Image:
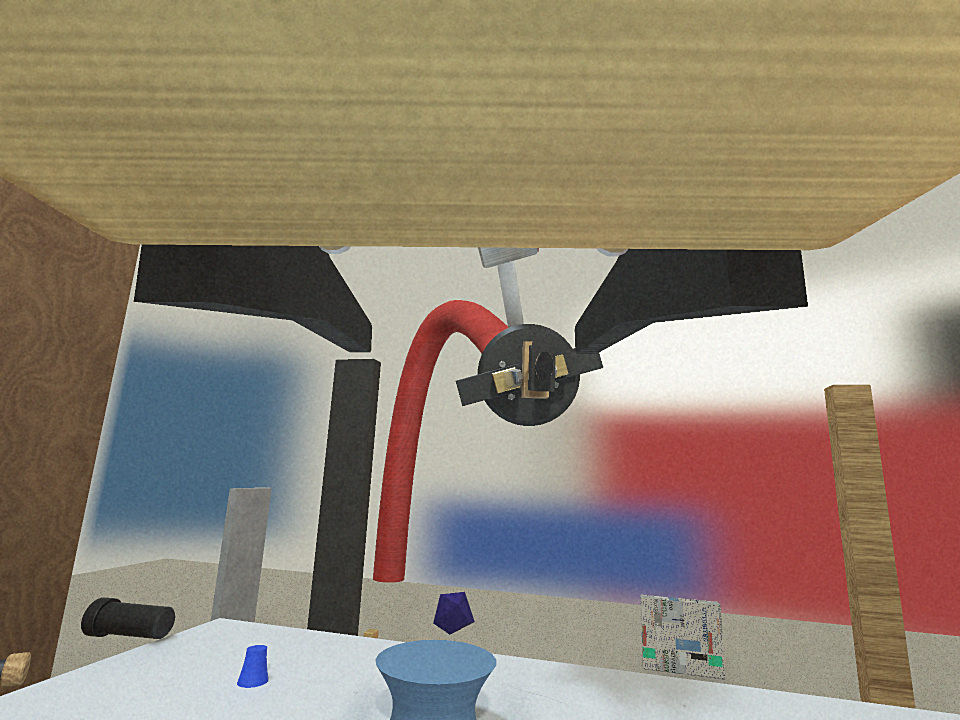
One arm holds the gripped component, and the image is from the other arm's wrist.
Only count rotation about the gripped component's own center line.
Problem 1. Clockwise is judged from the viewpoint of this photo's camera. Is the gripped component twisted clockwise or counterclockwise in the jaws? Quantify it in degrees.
clockwise, 17°
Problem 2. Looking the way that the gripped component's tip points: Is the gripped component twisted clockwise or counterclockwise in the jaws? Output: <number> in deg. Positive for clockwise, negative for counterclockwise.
-17
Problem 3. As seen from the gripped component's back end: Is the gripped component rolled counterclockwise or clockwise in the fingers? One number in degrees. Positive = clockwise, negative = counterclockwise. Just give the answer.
-17
